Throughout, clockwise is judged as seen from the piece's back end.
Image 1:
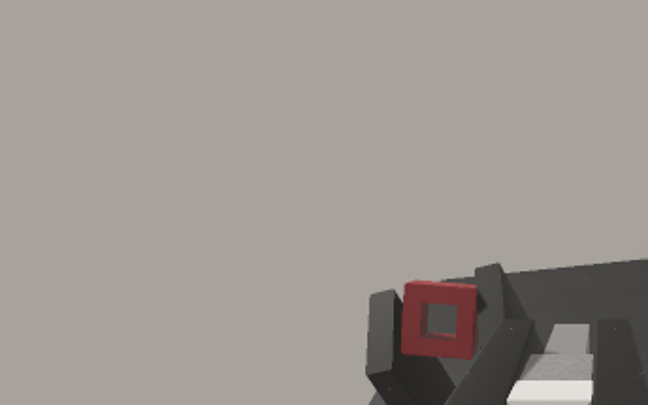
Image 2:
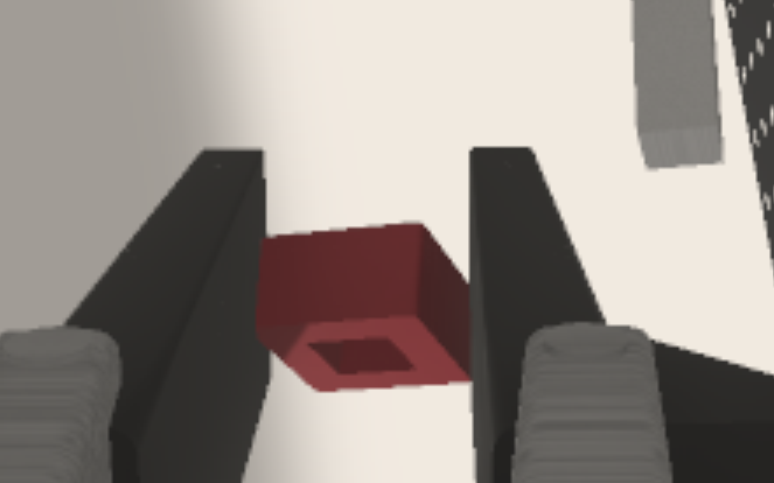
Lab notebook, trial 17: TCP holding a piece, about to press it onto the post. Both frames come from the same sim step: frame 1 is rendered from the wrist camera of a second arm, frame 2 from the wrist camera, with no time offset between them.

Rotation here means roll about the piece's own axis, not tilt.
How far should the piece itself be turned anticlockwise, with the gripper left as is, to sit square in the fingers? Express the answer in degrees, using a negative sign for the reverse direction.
-19
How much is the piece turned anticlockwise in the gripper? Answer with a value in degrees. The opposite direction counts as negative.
19
